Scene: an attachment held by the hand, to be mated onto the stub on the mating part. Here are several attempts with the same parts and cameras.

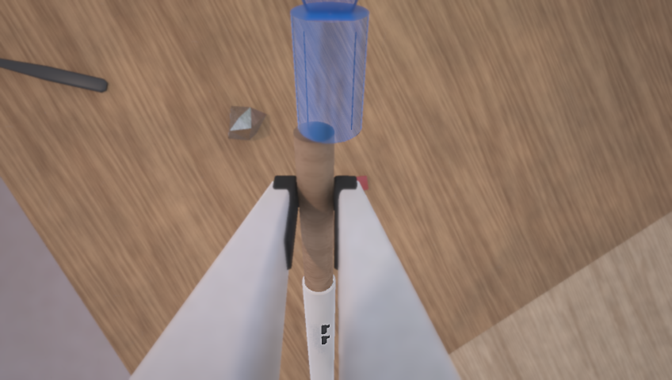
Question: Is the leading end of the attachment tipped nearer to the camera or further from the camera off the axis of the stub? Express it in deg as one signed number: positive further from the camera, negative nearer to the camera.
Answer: 0
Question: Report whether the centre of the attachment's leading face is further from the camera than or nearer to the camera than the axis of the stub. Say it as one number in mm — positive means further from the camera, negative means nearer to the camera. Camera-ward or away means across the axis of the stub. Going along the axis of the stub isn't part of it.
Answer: -1.3

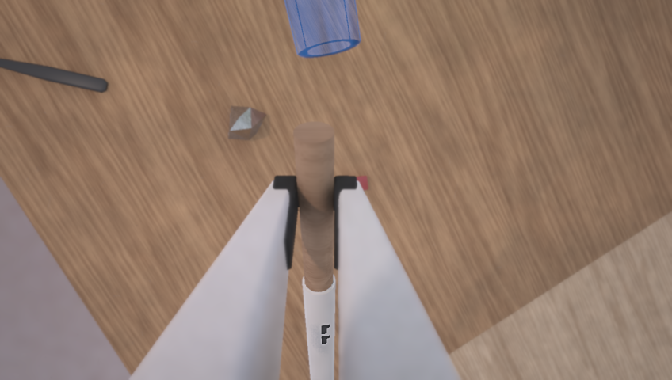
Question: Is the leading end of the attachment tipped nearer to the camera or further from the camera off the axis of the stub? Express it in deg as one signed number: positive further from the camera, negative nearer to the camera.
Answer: -6
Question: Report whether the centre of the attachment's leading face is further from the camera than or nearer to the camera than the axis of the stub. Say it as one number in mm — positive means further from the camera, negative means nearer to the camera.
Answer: 6.8

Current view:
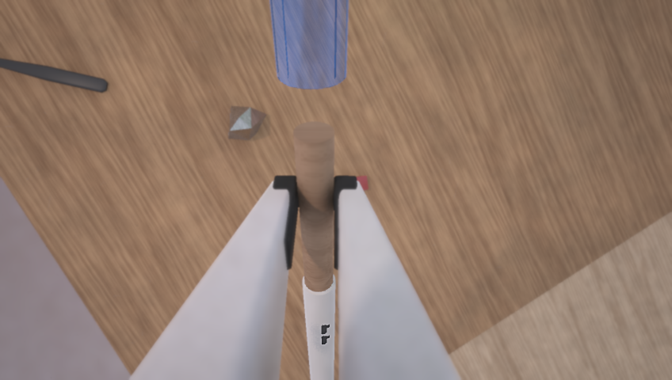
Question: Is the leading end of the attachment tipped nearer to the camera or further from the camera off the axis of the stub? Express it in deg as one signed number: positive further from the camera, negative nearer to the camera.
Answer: 0
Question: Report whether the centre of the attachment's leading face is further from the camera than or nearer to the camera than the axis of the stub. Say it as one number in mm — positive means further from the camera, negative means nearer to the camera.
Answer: 0.0

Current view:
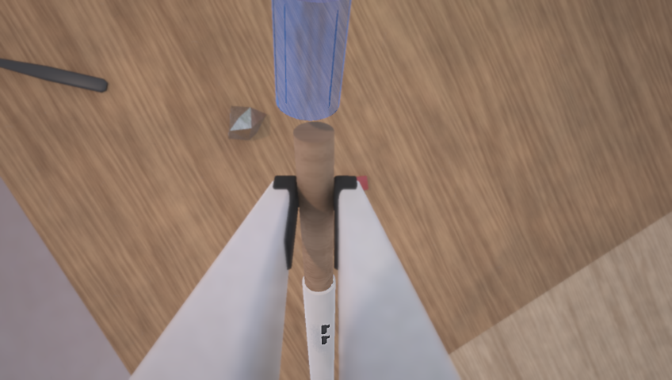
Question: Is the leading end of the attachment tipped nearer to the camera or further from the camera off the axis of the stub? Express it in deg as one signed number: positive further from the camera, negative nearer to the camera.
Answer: 8
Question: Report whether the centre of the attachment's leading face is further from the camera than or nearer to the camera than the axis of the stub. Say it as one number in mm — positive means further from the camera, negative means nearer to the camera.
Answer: 2.2

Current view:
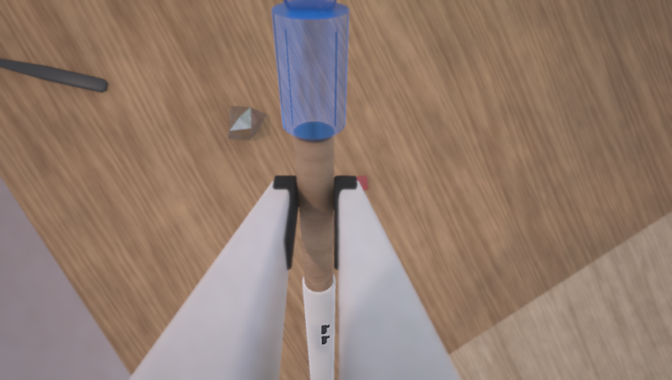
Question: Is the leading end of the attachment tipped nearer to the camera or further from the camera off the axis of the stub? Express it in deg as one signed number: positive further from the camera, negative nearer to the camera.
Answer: 0
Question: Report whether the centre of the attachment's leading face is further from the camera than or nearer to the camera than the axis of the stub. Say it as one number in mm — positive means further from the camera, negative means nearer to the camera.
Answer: -0.1

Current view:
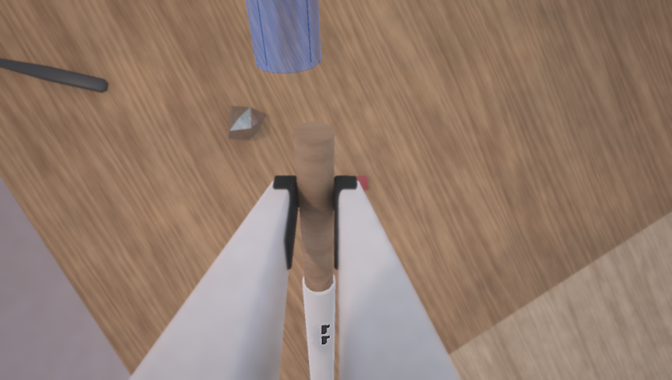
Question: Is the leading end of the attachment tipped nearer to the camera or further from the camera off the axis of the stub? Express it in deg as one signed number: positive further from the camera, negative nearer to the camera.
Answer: -1
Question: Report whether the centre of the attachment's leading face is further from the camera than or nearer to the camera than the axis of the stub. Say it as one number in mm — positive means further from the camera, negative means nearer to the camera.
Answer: 6.2

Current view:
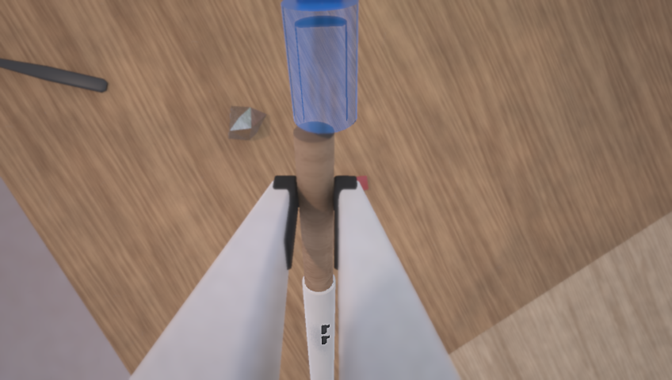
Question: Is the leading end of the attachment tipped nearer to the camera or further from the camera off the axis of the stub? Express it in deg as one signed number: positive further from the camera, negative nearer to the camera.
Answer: -1
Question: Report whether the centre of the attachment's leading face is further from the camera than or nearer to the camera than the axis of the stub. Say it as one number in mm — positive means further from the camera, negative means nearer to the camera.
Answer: 0.3

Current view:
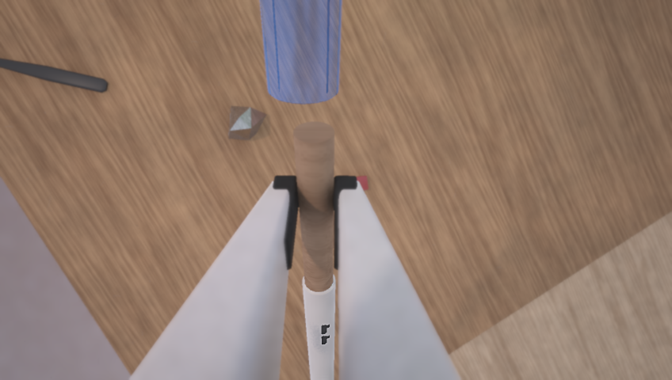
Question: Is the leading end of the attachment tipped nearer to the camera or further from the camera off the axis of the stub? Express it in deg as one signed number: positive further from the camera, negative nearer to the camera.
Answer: -3
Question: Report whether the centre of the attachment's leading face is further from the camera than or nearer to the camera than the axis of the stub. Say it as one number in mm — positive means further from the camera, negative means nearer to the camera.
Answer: -2.9
